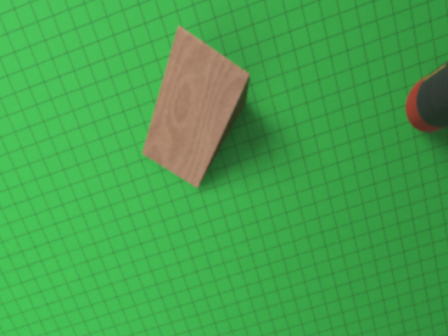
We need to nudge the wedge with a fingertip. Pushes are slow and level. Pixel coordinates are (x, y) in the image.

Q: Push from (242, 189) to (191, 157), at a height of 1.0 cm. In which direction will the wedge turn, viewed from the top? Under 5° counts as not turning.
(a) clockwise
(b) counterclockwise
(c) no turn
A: a
